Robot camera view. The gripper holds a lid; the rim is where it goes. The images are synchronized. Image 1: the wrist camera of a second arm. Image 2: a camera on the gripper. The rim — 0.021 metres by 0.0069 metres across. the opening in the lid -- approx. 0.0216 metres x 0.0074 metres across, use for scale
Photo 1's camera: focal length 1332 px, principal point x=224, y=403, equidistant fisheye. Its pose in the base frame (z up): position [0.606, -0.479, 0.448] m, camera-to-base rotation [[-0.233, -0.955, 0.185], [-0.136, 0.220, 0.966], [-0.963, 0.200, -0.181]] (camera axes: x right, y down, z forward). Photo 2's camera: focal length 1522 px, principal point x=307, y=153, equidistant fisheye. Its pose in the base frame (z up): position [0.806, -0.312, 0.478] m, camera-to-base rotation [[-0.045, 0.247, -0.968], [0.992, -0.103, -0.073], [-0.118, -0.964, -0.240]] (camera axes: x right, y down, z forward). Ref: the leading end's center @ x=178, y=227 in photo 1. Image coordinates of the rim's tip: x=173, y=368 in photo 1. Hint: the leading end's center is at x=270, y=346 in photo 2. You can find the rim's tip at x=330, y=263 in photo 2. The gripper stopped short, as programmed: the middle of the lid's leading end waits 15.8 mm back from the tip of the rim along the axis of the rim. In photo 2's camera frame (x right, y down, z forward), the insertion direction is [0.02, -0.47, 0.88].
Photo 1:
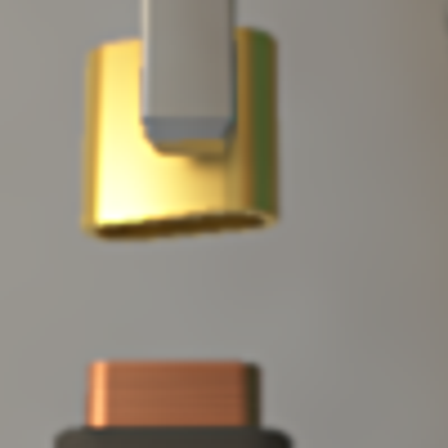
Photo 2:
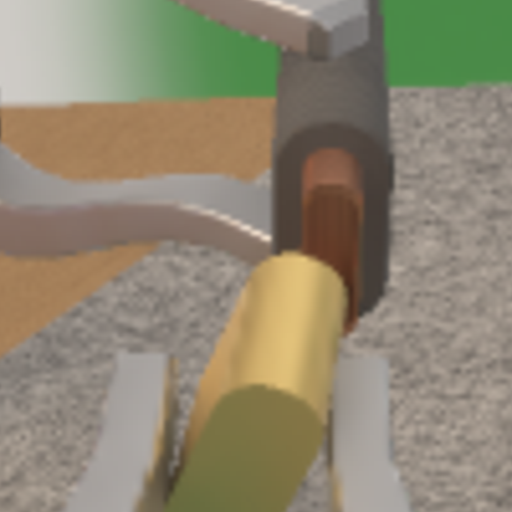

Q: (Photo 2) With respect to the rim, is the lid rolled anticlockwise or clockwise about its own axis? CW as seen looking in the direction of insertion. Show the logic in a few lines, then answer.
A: Across its leading end, its midline runs from x=224, y=328 to x=316, y=365
Matched to the rim, that would run from x=221, y=343 to x=320, y=350
So it's rolled about 22° clockwise
=> Clockwise

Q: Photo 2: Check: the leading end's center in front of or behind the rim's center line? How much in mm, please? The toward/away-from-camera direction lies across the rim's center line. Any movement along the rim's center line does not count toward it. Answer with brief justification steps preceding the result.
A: Photo 2: leading end at x=270, y=346, rim at x=330, y=263
Photo 1: leading end at x=178, y=227, rim at x=173, y=368
Let g be the gap along the axis, d the offset away from photo 2's camera, and s the offset to the right in photo 2
s ≈ -6.3 mm
In photo 2 it looks 8.8 mm out along the axis: 0.53 g + 0.85 d + 0.03 s = 8.8
In photo 1 it looks 16.9 mm out along the axis: 0.97 g + 0.01 d - 0.25 s = 16.9
Solving: g = 15.8 mm, d = 0.7 mm
=> Behind, 0.7 mm

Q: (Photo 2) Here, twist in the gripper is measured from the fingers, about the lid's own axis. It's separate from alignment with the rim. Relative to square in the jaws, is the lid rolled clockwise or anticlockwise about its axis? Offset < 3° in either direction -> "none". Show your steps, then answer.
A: Across its leading end, its midline runs from x=224, y=328 to x=316, y=365
Square in the fingers, that would run from x=221, y=343 to x=320, y=350
So it's rolled about 22° clockwise
=> Clockwise

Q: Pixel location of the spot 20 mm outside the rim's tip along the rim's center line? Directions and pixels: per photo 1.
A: x=175, y=213

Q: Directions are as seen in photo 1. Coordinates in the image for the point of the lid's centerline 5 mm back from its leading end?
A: x=179, y=187

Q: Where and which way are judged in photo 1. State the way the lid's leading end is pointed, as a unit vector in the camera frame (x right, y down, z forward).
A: [0.00, 0.99, -0.12]

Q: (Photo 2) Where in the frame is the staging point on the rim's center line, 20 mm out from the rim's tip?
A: x=330, y=366

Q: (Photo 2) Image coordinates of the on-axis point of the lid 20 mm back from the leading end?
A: x=242, y=466

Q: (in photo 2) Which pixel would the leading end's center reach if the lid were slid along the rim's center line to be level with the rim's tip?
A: x=275, y=267

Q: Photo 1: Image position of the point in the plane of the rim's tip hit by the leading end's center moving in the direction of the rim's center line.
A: x=177, y=355

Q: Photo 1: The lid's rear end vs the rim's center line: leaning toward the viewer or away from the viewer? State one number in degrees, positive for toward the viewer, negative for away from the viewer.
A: +6

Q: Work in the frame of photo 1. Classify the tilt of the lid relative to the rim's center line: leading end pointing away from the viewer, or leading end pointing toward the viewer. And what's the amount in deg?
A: Away, 6°
